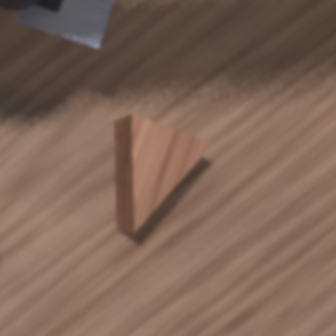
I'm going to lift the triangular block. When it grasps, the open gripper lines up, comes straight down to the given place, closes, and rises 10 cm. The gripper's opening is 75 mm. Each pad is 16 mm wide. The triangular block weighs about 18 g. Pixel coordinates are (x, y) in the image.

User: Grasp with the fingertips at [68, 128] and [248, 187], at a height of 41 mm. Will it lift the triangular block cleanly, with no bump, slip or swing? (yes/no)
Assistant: no
